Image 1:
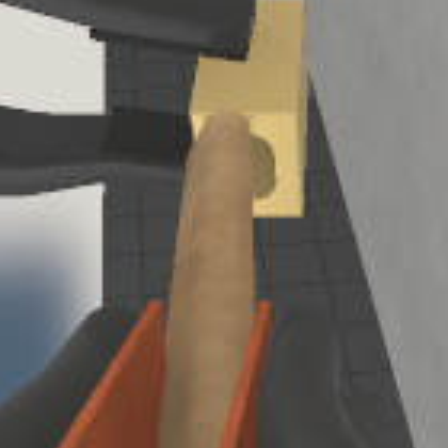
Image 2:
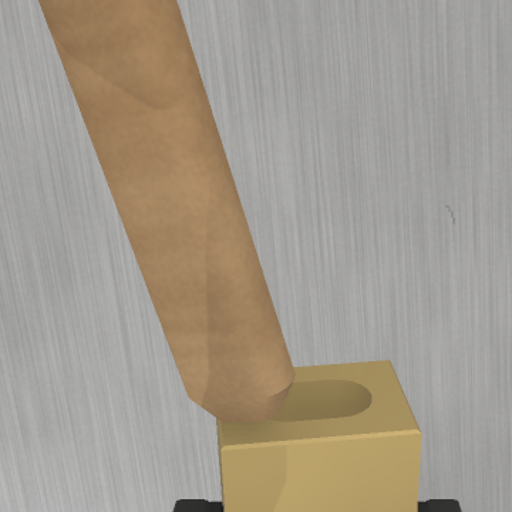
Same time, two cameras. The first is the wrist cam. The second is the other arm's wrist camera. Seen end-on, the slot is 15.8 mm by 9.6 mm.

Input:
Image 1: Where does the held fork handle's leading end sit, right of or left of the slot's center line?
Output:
Left
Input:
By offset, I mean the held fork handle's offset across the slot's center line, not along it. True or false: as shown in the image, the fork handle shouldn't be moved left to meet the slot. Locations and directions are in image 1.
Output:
True
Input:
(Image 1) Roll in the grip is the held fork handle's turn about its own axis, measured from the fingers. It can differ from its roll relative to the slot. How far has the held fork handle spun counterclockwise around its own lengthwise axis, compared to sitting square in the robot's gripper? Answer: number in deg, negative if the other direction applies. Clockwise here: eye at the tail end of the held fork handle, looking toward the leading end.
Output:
-31
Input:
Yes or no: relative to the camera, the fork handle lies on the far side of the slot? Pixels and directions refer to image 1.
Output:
No
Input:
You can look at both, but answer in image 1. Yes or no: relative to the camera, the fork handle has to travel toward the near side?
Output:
No
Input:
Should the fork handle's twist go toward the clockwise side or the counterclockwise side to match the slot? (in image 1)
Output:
counterclockwise
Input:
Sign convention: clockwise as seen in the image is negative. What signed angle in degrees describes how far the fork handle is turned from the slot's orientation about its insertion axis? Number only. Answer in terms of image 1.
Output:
-32
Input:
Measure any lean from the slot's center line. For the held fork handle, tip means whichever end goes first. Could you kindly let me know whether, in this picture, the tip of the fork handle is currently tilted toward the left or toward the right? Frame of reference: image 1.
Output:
The tip is tilted toward the left.
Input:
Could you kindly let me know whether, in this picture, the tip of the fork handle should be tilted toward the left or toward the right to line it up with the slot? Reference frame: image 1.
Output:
The tip should be tilted toward the right.
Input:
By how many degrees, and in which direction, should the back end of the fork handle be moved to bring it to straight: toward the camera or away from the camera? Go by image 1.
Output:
15°, away from the camera
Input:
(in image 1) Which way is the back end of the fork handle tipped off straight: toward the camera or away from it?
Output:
The back end is tipped toward the camera.
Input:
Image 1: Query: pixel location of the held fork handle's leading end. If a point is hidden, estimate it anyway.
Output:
(219, 137)
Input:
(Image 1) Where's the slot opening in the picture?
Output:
(249, 168)
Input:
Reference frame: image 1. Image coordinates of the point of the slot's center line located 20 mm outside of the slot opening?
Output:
(240, 246)
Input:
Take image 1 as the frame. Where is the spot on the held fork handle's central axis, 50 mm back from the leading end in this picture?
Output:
(210, 301)
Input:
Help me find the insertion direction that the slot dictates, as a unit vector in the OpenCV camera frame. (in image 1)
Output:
[0.00, -0.77, 0.64]
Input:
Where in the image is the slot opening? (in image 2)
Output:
(311, 399)
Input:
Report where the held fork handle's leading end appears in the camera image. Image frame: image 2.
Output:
(250, 411)
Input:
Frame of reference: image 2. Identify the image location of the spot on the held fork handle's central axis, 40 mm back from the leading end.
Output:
(139, 93)
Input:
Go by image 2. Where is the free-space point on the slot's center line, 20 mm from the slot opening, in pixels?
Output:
(310, 257)
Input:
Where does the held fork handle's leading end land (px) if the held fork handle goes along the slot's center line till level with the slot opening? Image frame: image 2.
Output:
(250, 422)
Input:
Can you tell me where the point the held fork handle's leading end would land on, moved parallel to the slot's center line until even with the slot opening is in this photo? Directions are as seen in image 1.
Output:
(220, 131)
